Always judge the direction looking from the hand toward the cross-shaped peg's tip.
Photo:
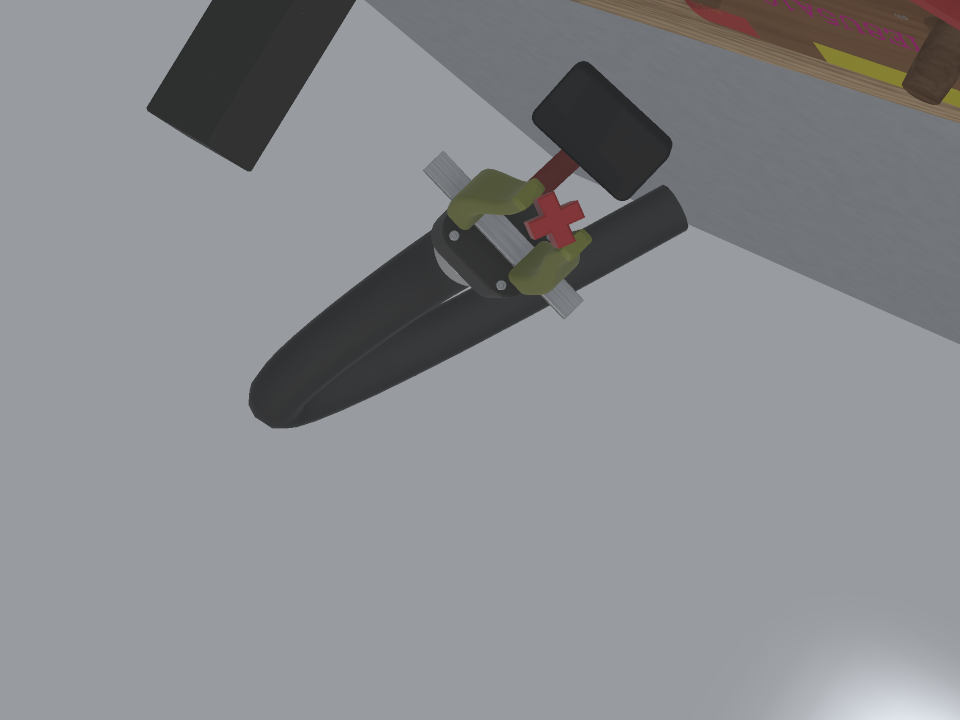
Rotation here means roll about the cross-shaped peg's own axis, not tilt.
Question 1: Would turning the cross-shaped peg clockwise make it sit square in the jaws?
Yes
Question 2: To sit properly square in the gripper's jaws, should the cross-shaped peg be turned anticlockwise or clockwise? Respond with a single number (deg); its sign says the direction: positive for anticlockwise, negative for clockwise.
-19
